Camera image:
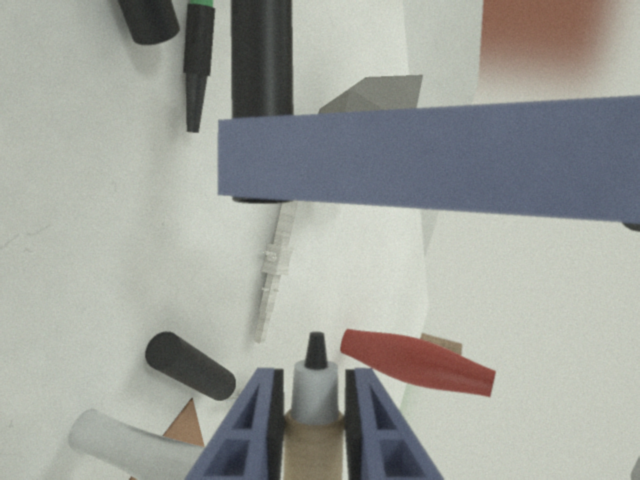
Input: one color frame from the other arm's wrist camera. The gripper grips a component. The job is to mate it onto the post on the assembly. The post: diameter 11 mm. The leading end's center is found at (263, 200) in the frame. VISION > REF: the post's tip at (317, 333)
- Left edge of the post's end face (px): (309, 333)
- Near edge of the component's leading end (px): (261, 197)
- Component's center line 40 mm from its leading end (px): (261, 26)
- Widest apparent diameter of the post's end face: 15 px
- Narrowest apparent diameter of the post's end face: 4 px
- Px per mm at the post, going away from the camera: 1.3
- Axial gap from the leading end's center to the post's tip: 28.9 mm
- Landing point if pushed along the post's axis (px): (261, 326)
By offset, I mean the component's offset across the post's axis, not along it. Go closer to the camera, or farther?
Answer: Closer.
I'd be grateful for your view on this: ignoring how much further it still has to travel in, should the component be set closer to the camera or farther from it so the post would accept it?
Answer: closer
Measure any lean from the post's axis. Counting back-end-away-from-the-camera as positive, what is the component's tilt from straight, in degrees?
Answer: 9 degrees
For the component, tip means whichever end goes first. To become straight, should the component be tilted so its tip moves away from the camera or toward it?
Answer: It should be tilted so its tip moves away from the camera.
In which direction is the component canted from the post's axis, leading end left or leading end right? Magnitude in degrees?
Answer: Right, 2 deg
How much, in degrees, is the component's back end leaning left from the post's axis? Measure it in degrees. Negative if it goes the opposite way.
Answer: +2
